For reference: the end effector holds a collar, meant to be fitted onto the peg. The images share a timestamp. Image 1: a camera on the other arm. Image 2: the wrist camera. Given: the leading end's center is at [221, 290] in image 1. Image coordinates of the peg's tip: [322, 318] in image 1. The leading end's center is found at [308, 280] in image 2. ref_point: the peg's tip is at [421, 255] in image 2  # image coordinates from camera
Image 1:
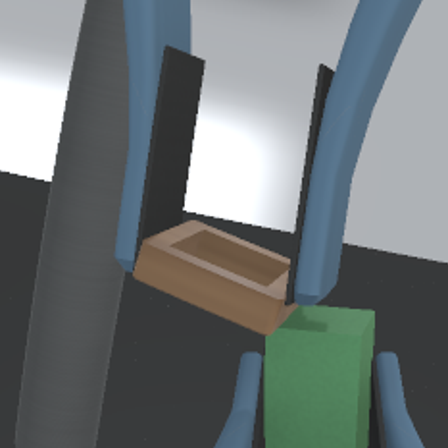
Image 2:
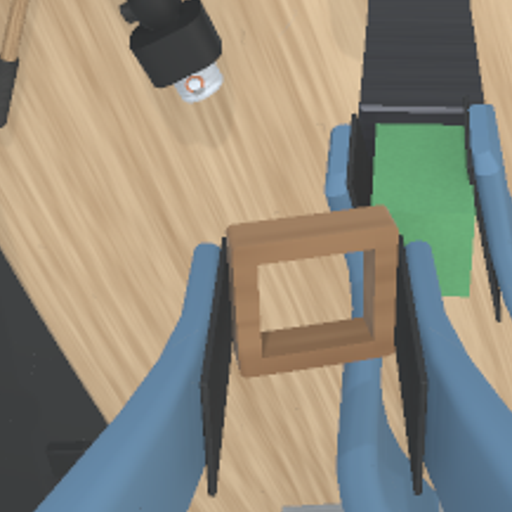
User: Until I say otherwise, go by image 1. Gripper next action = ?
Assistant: Swing the collar's tail end 17 degrees left and 4 degrees to the far side, pivoting on its leading end. Move the collar 1.50 cm right and 0.15 cm to the near side. Then slide it straight on.
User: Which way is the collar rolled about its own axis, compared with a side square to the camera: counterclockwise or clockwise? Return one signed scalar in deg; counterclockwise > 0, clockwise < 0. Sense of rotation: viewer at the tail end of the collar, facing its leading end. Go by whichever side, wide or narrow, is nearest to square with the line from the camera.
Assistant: -13
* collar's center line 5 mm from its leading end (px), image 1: [232, 259]
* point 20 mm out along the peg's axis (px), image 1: [328, 183]
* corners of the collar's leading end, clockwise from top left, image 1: [129, 277], [183, 250], [303, 301], [268, 338]
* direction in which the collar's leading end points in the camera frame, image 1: [-0.33, 0.93, 0.13]
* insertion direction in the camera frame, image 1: [-0.04, 1.00, 0.08]
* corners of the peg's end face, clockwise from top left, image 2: [371, 211], [475, 213], [469, 296], [369, 295]
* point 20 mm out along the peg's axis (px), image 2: [421, 351]
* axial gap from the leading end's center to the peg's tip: 0.34 cm
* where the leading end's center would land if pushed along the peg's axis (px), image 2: [310, 266]
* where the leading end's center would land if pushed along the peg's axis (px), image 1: [221, 312]
